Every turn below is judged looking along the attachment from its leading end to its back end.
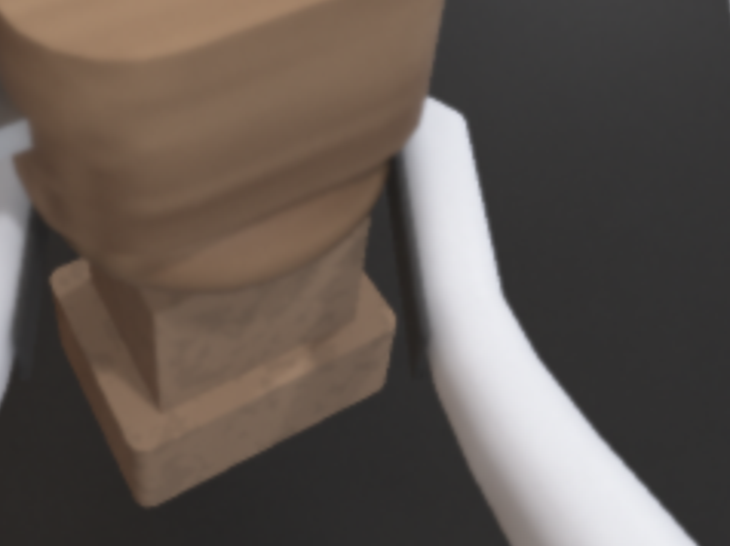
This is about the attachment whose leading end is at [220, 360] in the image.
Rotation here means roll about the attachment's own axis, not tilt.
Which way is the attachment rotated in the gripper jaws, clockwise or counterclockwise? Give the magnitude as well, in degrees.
28° clockwise
